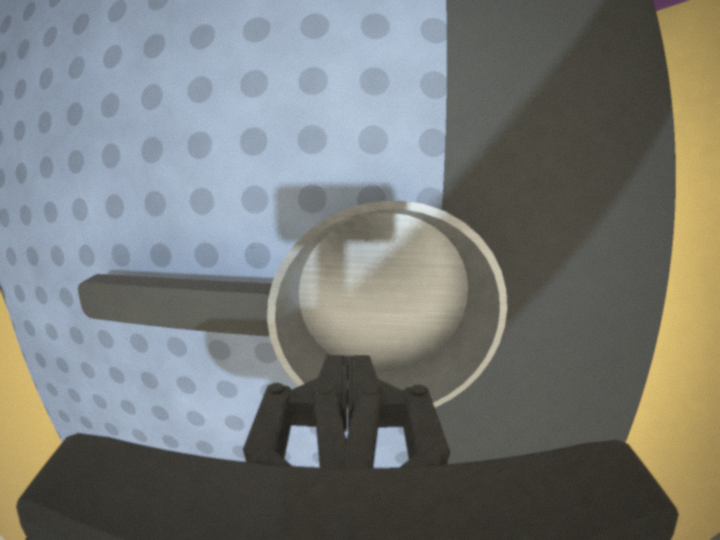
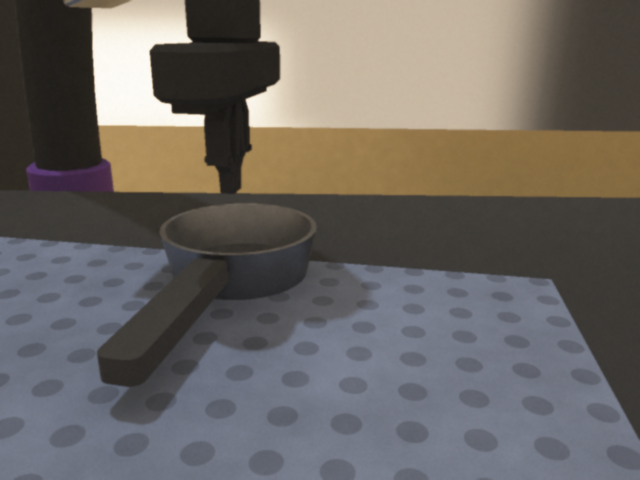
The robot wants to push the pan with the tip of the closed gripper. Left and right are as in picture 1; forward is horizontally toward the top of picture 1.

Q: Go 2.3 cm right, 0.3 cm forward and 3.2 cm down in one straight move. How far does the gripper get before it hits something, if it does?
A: All the way
